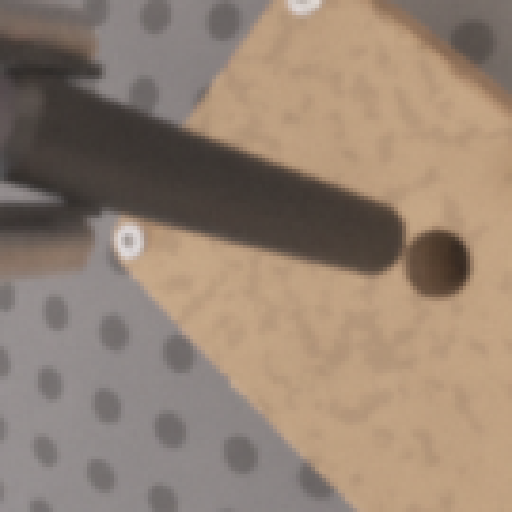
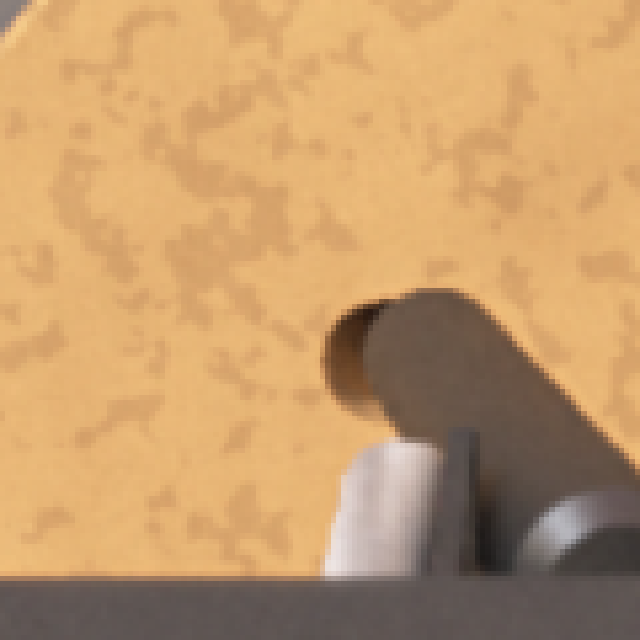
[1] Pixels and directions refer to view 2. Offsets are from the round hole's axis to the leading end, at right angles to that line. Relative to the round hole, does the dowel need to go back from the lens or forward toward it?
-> Back from the lens, 5.8 mm.
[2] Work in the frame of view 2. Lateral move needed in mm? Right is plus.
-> -3.0 mm
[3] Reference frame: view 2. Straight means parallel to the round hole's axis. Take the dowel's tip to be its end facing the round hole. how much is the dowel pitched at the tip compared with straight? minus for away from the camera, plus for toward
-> -13°
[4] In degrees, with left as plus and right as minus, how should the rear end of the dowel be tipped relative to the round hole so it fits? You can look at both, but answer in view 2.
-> +10°
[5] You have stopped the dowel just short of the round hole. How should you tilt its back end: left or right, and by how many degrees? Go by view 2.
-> Left, 10°
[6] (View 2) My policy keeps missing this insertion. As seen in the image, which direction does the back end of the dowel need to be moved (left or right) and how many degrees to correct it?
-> Left, 10 degrees
